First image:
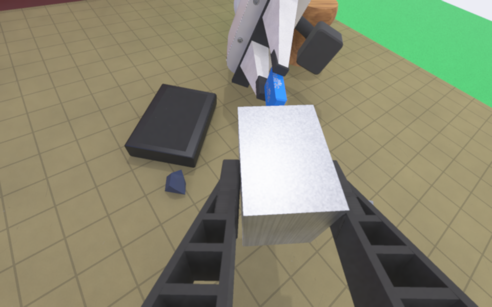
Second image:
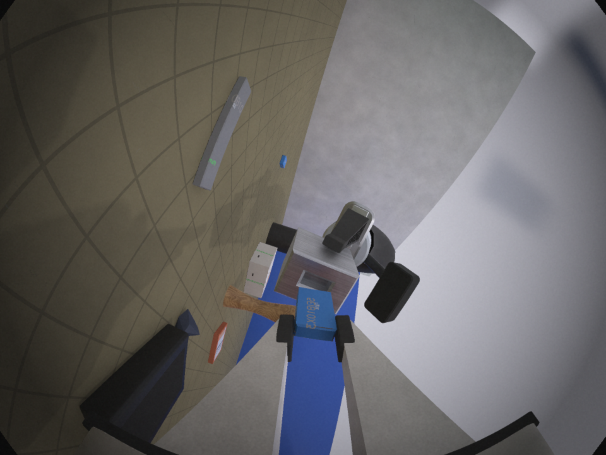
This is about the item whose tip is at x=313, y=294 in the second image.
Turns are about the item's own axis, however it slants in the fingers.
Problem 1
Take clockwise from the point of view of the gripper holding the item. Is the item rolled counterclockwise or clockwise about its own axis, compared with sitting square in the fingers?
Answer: clockwise
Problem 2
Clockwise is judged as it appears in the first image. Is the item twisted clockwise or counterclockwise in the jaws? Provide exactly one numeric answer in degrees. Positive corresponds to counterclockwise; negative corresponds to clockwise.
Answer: 10.3
